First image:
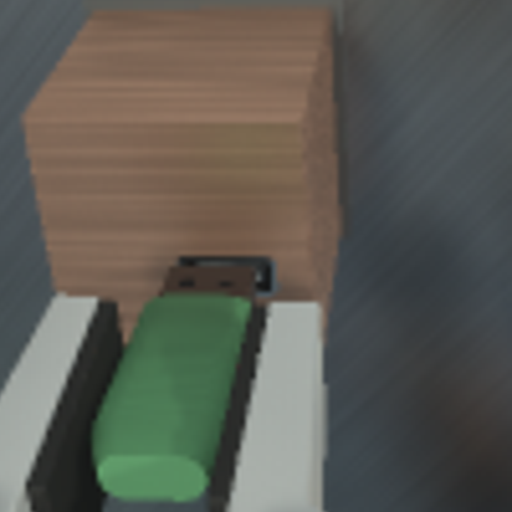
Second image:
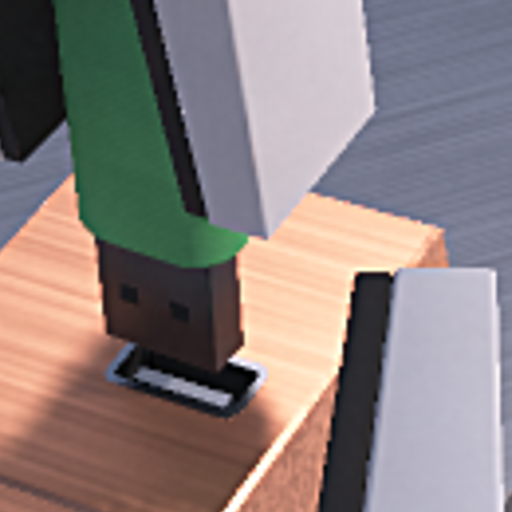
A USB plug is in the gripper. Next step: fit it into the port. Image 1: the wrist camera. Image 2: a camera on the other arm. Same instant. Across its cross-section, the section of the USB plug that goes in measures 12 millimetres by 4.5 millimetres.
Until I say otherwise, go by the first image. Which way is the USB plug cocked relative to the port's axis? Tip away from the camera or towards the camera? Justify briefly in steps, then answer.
If it were straight, the USB plug would be seen about 36° from end-on
It's seen about 27° from end-on
Its back end leans 36 - 27 = 9° towards the camera, so its tip points away from the camera
So: away
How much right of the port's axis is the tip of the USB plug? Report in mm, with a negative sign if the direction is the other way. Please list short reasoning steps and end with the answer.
Tip at [213, 280], port at [227, 275]
Gap along the axis ≈ 2.6 mm
Pushed straight in, it lands at [216, 269]
Its miss has a component of 11.3 px left
Scale that way ≈ 7.14 px/mm
Offset = 11.3 / 7.14 = 1.6 mm
So: -1.6
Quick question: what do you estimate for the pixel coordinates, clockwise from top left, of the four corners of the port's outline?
[181, 259], [270, 261], [272, 291], [185, 289]
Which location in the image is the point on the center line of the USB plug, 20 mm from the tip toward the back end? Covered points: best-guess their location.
[191, 350]
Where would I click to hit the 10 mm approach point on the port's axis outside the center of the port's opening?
[215, 318]
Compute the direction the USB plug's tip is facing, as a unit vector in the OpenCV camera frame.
[-0.01, -0.34, 0.94]
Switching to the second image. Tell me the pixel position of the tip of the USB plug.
[174, 341]
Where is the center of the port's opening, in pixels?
[186, 373]
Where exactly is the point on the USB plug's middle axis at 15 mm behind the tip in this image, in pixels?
[161, 201]
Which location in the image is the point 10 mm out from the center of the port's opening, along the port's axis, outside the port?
[164, 292]
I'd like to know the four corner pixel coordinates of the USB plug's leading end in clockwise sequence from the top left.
[103, 335], [134, 307], [246, 346], [216, 376]
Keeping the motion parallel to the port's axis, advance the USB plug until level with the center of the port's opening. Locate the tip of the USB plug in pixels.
[180, 361]
